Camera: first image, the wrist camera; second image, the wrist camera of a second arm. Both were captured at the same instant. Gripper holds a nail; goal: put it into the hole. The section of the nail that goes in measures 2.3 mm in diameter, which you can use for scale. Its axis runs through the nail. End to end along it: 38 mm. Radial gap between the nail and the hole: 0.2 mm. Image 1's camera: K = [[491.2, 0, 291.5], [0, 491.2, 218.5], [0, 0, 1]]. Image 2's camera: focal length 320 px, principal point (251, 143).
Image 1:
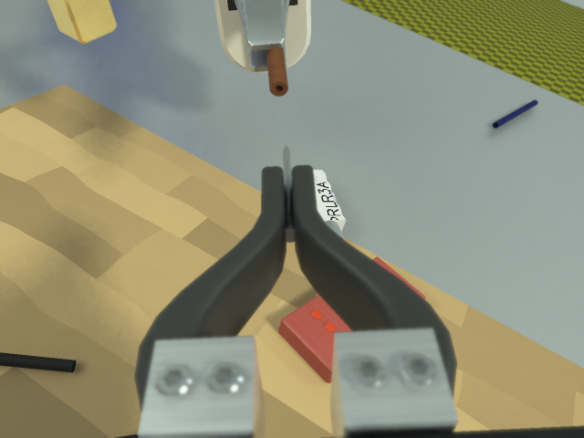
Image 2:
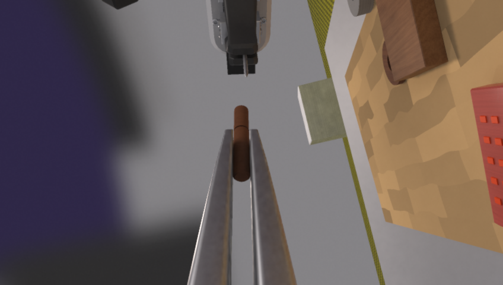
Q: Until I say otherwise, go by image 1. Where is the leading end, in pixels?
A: (286, 145)
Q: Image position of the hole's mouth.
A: (279, 88)
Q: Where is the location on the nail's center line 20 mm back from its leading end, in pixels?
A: (288, 187)
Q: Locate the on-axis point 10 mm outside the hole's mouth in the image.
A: (280, 104)
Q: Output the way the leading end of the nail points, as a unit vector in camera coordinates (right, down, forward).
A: [-0.03, -0.69, 0.72]
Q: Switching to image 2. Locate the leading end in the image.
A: (246, 77)
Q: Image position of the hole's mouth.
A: (241, 110)
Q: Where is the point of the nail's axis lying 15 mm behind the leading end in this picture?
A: (245, 61)
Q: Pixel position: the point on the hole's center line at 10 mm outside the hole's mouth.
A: (241, 97)
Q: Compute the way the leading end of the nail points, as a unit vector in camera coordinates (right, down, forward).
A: [0.06, 0.72, -0.69]
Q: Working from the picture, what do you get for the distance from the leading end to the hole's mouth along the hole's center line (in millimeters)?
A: 27.9
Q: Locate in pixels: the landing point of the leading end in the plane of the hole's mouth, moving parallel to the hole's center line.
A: (247, 110)
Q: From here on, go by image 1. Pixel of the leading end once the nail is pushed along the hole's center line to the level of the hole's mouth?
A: (280, 95)
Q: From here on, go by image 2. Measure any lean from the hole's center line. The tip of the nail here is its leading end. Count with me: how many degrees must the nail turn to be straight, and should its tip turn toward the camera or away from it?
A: 3 degrees, toward the camera.
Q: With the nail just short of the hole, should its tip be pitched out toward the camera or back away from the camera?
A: Out toward the camera
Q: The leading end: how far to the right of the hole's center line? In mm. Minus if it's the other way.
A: 2.8
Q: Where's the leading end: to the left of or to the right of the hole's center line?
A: Right
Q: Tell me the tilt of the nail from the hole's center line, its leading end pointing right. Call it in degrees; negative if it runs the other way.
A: 2
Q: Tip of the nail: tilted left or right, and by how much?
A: Right by 2°
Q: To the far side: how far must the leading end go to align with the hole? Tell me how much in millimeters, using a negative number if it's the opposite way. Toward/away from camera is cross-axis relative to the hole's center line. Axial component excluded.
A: -0.4
